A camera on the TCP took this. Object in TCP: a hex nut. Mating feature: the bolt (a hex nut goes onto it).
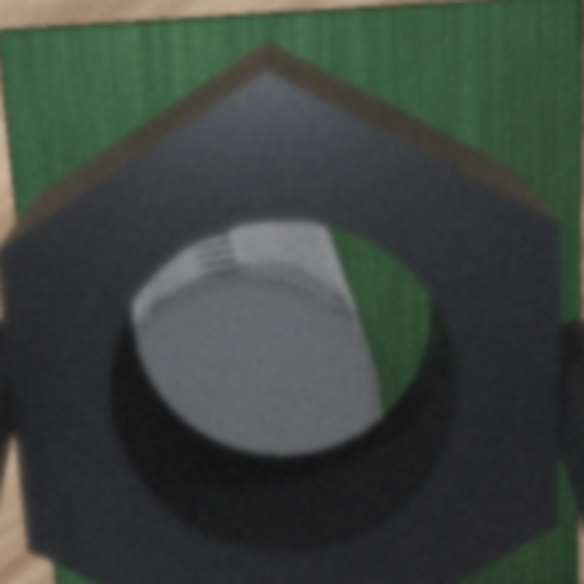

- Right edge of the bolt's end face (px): (371, 398)
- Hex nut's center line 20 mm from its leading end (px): (283, 391)
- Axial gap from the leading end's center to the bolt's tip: 3 mm
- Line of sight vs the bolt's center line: 19°
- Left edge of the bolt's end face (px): (120, 423)

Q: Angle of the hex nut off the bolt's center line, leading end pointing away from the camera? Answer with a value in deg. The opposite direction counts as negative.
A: 0

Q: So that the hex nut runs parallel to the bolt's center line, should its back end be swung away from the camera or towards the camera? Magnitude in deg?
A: 0°
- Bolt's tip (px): (245, 411)
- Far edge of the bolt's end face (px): (257, 527)

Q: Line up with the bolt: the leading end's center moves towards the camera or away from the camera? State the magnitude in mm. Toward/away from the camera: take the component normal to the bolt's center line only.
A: Away, 9 mm
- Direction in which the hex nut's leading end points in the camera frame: [0.01, -0.32, 0.95]
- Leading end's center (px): (281, 315)
